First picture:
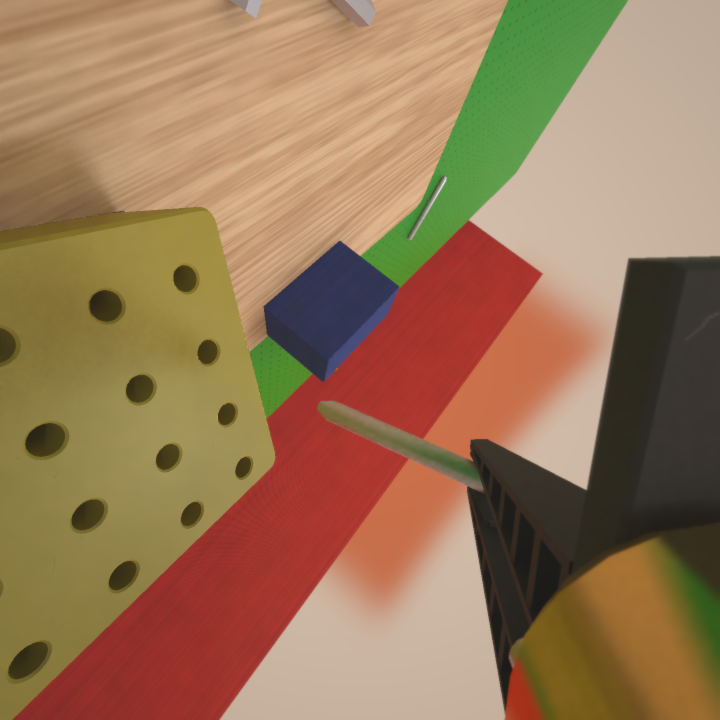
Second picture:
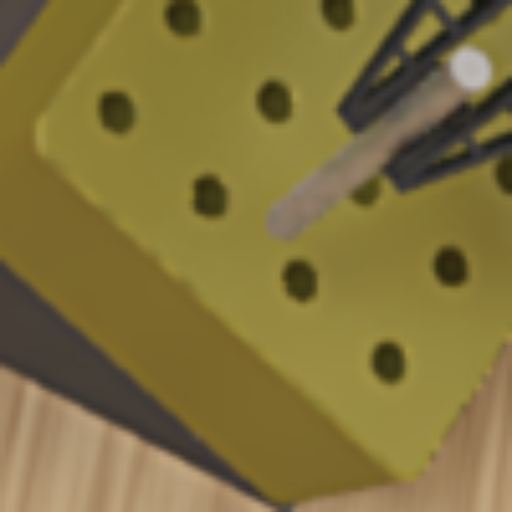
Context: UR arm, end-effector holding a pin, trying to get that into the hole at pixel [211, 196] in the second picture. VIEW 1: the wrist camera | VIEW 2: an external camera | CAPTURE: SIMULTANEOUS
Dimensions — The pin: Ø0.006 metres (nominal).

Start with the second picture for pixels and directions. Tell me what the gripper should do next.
Tilt the pin's rear end 10.3° down in the image and 4.4° away from the camera, pivoting on its leading end. Move the pin 8.2 mm up in the image and 7.4 mm away from the camera. Then push it straight in.
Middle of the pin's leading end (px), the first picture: (320, 405)
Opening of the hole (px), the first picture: (228, 414)
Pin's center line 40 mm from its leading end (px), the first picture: (451, 464)
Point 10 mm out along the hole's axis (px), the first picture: (252, 421)
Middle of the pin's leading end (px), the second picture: (275, 229)
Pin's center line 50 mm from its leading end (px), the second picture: (404, 123)
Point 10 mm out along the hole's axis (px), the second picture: (241, 186)
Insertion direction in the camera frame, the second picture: [-0.48, 0.12, 0.87]
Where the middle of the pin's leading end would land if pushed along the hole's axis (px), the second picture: (190, 256)
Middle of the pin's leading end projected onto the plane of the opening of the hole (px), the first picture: (250, 389)
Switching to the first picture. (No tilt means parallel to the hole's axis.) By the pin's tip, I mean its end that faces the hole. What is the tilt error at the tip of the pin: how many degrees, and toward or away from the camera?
6.0° toward the camera
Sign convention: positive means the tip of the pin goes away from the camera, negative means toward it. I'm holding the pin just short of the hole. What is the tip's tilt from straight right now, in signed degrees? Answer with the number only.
-6.0
